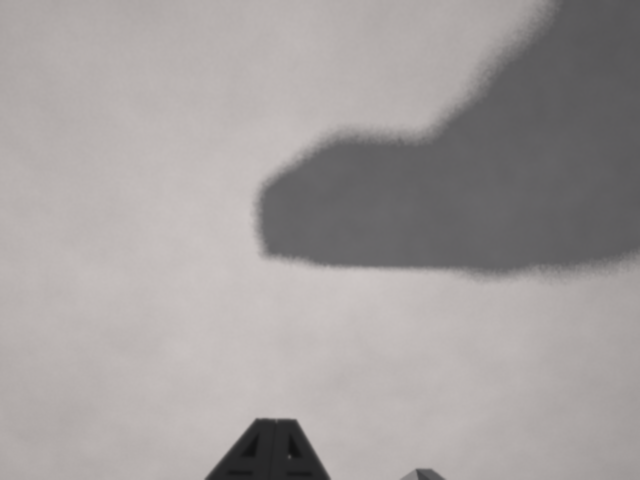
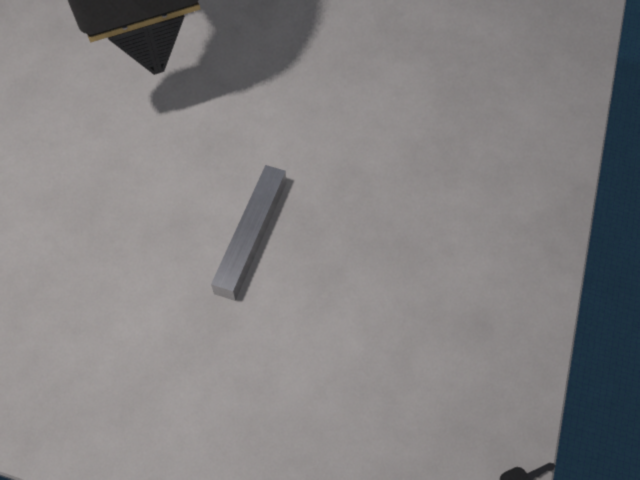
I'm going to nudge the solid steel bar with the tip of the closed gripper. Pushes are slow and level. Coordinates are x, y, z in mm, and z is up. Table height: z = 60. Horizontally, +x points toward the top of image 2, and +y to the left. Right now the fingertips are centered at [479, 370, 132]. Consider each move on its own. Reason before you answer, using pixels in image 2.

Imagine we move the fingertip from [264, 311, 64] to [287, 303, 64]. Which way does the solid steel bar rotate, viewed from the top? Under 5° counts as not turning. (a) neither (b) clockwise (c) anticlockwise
Center of mass: [250, 230]
Path: [215, 316] to [225, 292]
The line of the push goes through the center of mass.
That leaves almost no lever to turn it.
Answer: a

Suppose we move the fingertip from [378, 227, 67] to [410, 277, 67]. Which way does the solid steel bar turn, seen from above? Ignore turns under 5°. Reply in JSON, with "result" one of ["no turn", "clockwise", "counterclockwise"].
Center of mass: [250, 230]
Path: [313, 201] to [260, 173]
Looking along the push, its line passes 58 mm right of the center of mass.
Pushing on the right turns it counterclockwise.
Answer: {"result": "counterclockwise"}

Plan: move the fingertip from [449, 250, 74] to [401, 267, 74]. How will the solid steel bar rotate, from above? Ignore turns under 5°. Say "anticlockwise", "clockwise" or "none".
Center of mass: [250, 230]
Path: [289, 135] to [270, 177]
Looking along the push, its line passes 3 mm right of the center of mass.
That leaves almost no lever to turn it.
Answer: none

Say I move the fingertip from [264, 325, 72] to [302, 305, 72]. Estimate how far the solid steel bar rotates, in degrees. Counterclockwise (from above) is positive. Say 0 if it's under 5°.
Center of mass: [250, 230]
Path: [197, 313] to [223, 272]
The line of the push goes through the center of mass.
That leaves almost no lever to turn it.
Answer: 0
